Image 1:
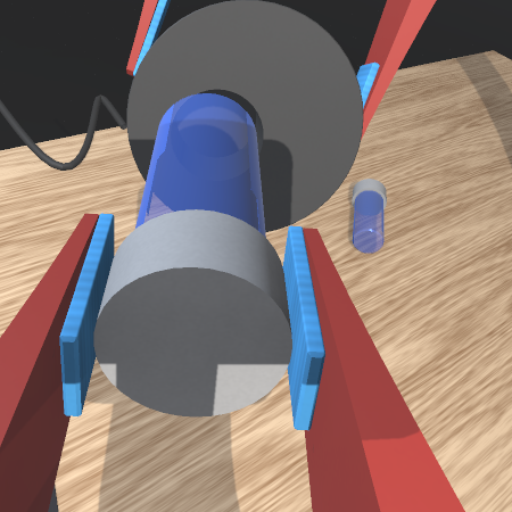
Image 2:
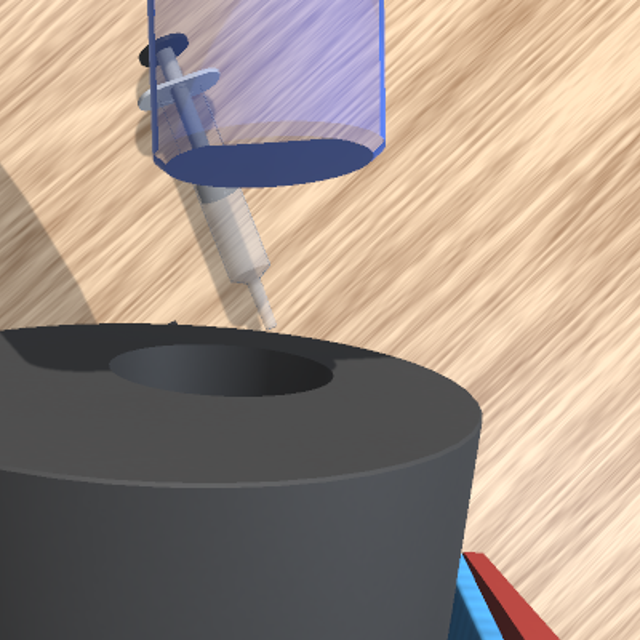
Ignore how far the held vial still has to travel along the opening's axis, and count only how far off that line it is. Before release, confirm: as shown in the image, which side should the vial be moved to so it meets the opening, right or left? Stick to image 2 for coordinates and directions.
Left
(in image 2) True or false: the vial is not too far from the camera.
True
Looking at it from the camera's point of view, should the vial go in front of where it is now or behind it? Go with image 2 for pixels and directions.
behind
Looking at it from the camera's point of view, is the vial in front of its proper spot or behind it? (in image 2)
front
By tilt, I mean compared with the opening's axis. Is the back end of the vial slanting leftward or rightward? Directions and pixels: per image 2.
It slants leftward.
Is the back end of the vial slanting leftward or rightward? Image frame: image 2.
It slants leftward.
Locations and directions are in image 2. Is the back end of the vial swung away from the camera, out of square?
Yes
